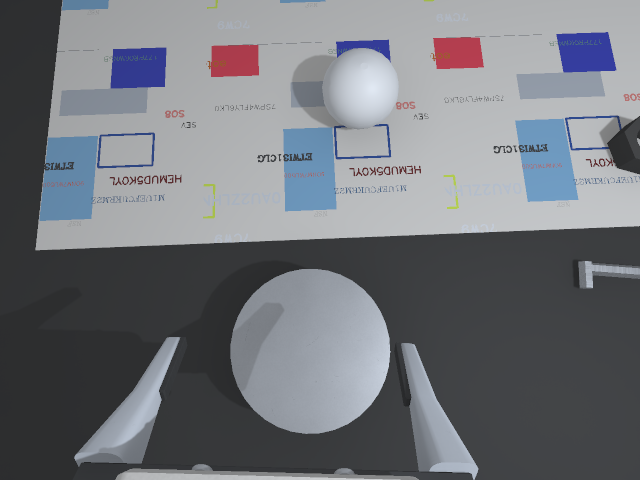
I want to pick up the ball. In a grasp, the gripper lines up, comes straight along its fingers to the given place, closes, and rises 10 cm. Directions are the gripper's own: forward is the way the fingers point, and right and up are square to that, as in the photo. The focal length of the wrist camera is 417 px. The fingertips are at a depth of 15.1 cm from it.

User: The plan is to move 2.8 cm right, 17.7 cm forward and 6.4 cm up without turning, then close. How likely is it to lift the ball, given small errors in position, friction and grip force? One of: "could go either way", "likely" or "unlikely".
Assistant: could go either way
